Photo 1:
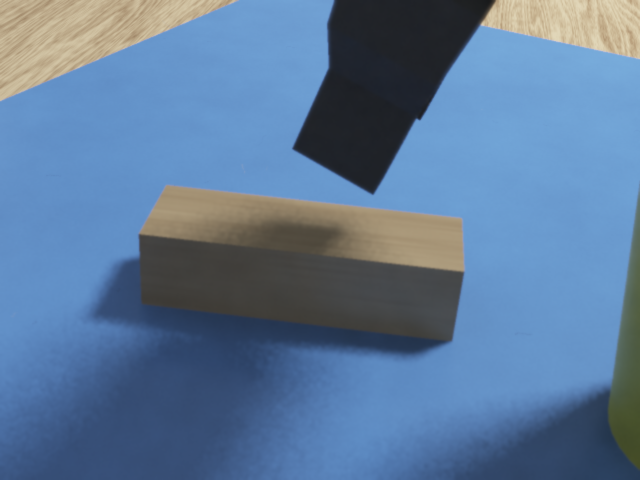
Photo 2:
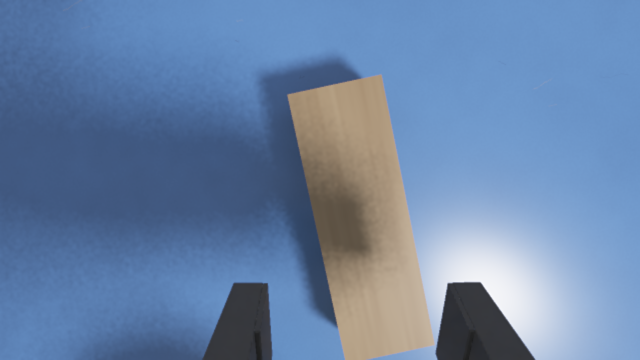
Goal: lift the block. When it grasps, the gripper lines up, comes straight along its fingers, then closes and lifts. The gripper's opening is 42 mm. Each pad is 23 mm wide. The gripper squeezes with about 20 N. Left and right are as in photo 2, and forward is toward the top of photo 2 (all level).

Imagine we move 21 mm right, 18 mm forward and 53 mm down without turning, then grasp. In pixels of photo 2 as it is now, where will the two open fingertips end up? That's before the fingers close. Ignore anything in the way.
[342, 211] and [453, 211]

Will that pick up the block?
No.
